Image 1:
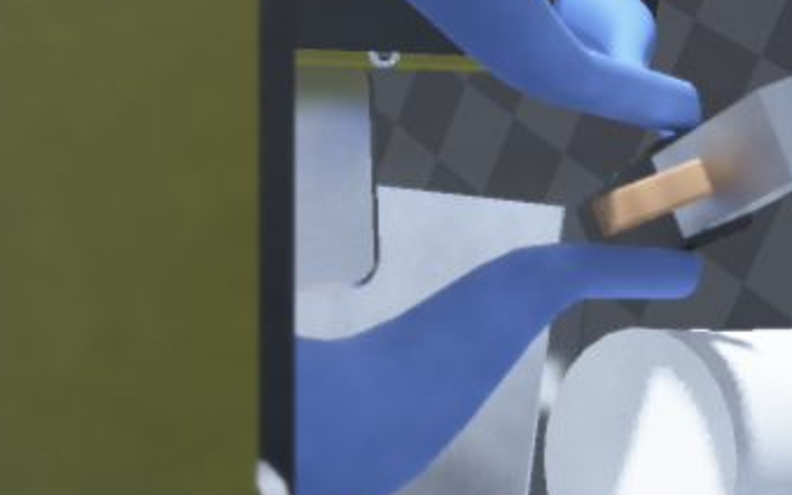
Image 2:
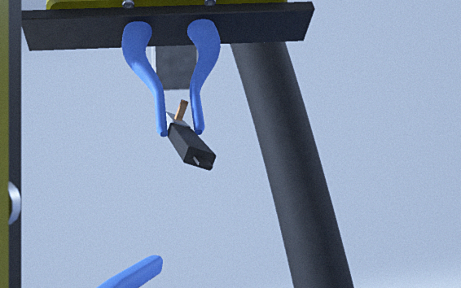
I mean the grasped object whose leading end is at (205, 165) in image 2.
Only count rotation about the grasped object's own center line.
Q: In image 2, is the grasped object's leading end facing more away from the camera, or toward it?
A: Toward

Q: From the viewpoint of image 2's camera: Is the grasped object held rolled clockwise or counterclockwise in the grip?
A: Clockwise

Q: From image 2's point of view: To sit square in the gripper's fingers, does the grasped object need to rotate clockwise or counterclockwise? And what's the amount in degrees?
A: Counterclockwise, 22°

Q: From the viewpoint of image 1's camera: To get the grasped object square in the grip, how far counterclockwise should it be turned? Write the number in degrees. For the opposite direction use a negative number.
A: -22

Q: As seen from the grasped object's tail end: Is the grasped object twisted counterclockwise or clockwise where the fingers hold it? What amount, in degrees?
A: Counterclockwise, 22°
